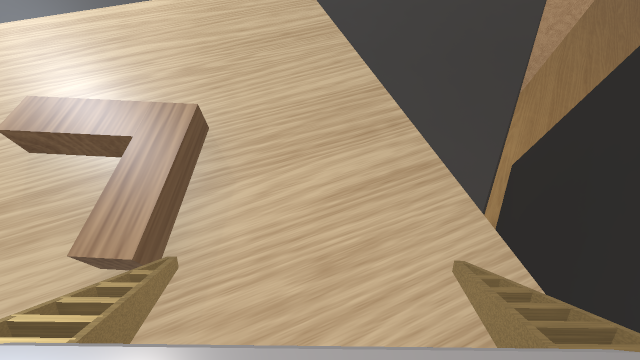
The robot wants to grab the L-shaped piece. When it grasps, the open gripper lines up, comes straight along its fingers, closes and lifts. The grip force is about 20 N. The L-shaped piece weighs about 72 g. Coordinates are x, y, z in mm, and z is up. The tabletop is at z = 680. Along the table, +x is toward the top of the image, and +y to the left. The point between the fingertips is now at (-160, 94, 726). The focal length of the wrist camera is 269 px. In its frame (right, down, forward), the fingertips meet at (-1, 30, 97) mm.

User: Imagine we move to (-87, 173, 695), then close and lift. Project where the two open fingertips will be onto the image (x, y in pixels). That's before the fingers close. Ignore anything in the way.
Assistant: (101, 153) and (267, 156)

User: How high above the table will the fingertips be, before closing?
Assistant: 15 mm

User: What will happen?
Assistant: It's held firmly, and lifts cleanly.

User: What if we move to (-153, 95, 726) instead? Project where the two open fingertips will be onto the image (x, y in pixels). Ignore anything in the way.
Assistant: (178, 241) and (442, 245)

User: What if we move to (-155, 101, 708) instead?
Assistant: (181, 261) and (413, 264)
